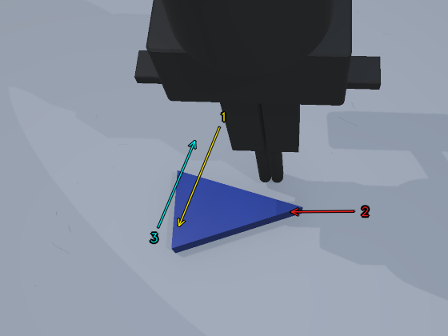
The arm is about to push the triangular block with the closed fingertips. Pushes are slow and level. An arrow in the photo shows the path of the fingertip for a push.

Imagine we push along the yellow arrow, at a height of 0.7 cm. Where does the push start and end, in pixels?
From (219, 127) to (178, 225)

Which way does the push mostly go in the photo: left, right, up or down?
down

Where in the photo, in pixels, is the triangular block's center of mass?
(218, 210)

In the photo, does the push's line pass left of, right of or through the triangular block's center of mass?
Left of it

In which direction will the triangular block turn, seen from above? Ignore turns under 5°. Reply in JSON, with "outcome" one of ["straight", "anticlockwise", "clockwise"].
{"outcome": "anticlockwise"}
